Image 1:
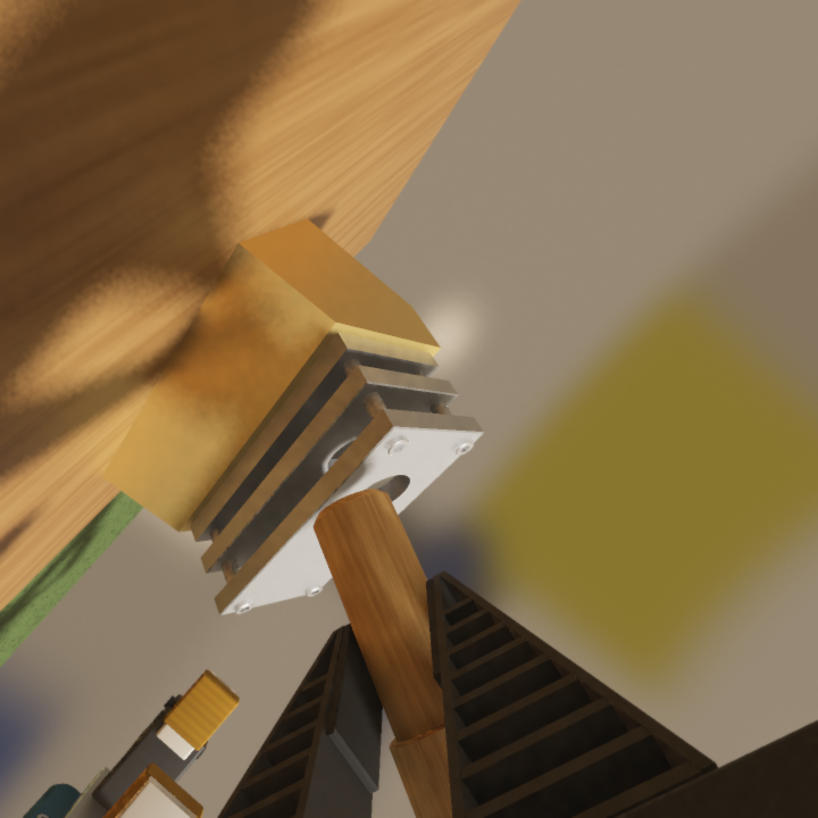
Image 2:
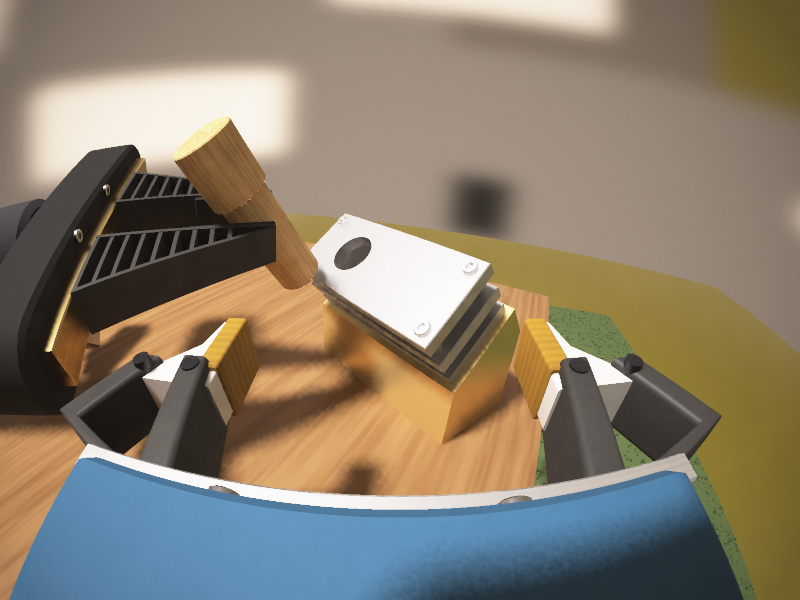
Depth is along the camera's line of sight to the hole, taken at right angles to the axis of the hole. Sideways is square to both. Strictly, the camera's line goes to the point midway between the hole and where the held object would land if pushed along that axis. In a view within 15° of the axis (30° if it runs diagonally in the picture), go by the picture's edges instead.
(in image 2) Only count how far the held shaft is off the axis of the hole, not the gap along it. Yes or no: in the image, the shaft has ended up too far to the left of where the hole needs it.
Yes
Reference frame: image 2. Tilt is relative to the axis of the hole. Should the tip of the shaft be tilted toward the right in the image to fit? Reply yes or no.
yes
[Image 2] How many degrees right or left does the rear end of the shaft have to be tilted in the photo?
5° left.
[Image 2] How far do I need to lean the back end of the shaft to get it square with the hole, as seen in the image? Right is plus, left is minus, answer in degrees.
-5°
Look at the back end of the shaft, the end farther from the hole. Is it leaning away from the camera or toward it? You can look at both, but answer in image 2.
Toward it
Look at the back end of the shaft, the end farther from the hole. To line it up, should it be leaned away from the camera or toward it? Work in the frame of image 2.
Away
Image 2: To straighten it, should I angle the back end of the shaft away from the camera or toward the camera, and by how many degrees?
Away from the camera, 7 degrees
